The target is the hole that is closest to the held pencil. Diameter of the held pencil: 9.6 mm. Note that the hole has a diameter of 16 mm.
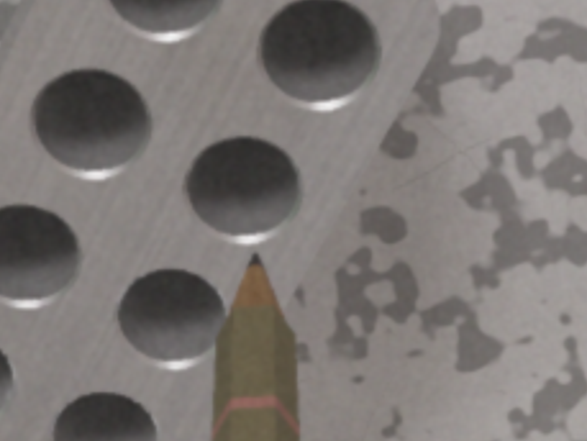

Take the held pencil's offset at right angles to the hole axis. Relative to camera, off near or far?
Near

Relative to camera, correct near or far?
Far

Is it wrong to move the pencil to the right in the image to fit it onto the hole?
Yes
